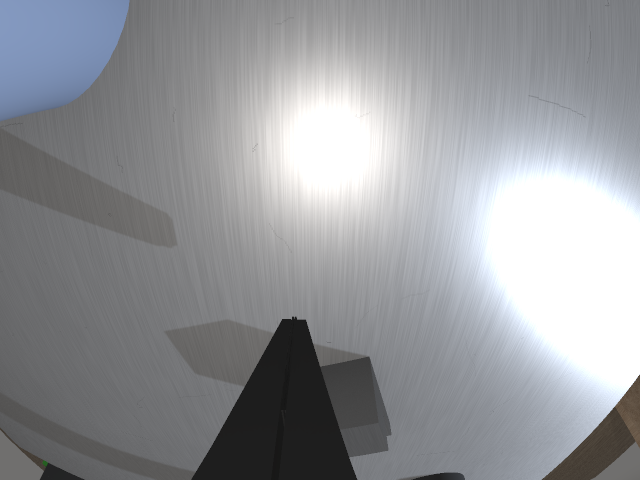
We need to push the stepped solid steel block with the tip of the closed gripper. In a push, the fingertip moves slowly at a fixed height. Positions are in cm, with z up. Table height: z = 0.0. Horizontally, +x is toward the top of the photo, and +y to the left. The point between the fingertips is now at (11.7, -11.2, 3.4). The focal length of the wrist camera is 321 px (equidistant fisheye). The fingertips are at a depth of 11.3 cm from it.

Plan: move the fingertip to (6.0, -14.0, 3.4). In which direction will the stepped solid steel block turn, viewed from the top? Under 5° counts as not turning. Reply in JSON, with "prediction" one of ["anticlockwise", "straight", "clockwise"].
{"prediction": "clockwise"}

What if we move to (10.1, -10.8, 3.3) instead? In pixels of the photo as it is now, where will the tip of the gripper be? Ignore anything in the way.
(289, 359)

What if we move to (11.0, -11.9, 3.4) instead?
(315, 346)

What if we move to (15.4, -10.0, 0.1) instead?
(268, 205)

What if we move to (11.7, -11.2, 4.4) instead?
(293, 351)
